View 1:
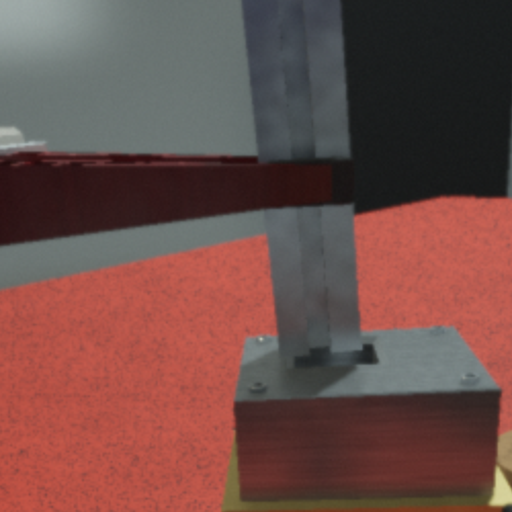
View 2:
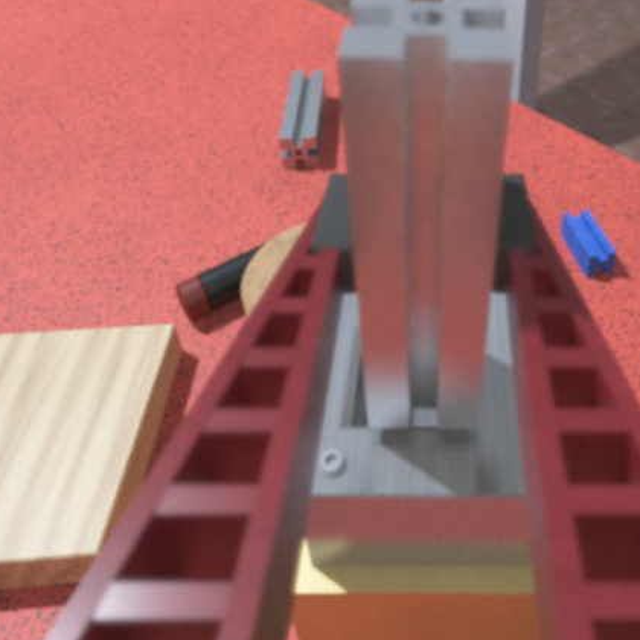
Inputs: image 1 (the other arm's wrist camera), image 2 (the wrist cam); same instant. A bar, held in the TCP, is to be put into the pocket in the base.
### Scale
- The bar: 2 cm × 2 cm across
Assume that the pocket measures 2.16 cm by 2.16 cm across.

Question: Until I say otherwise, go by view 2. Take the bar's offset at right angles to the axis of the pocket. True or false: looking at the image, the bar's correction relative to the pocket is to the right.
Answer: False

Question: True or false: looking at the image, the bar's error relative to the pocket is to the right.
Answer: True

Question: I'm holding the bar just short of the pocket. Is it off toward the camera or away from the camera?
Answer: It's off toward the camera.

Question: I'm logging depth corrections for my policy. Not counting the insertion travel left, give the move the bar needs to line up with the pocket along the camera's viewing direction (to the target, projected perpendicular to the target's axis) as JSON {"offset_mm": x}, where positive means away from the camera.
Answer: {"offset_mm": 4.2}

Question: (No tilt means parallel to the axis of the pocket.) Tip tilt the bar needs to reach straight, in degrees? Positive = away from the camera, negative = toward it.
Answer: -3°

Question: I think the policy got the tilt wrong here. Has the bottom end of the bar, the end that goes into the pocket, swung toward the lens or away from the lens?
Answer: away
